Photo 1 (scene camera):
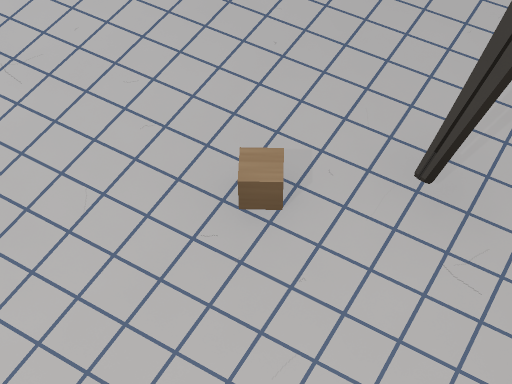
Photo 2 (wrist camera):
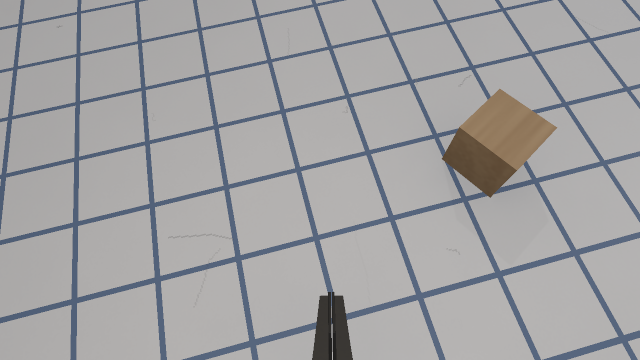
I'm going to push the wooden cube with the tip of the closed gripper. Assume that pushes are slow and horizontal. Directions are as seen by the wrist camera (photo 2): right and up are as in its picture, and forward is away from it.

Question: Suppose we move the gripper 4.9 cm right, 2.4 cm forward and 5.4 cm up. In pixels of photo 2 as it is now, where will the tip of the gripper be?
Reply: (476, 122)

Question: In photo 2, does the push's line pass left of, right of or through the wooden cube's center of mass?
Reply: Left of it

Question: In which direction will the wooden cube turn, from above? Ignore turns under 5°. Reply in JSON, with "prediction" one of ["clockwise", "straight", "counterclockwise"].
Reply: {"prediction": "clockwise"}
